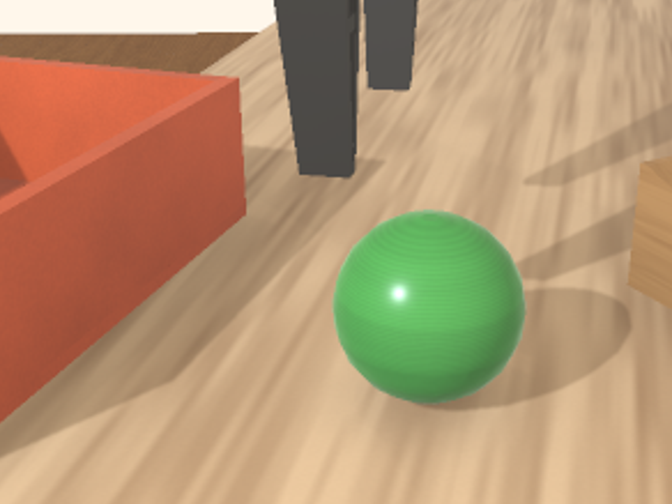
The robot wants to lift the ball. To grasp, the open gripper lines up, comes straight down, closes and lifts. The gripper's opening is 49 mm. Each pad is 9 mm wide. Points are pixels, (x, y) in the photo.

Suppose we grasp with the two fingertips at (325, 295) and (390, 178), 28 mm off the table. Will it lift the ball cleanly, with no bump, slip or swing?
No.
